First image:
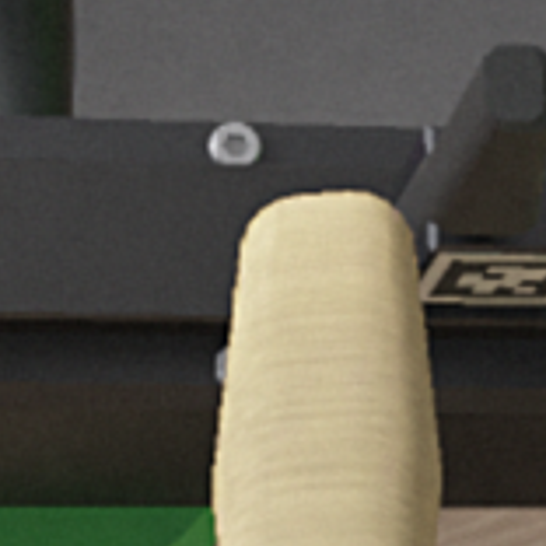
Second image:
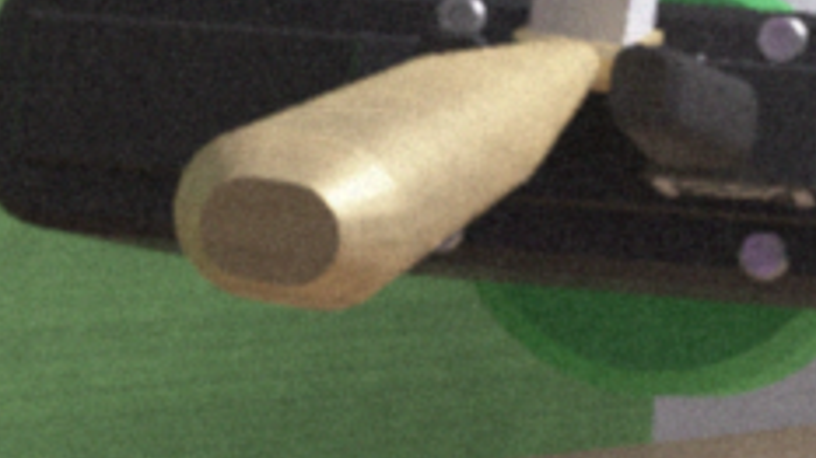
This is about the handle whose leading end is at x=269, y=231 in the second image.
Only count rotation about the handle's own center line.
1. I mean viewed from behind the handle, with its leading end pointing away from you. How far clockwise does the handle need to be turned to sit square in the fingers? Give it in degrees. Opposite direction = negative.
5
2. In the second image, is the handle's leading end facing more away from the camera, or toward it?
toward
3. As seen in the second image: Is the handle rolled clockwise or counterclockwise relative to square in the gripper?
clockwise
